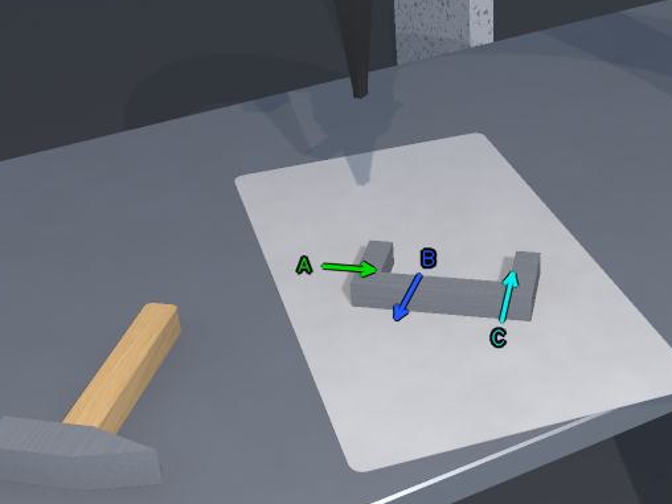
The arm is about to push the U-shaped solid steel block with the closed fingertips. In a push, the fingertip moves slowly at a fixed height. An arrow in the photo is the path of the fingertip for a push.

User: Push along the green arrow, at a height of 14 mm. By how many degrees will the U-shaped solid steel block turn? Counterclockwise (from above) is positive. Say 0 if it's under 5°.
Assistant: 0
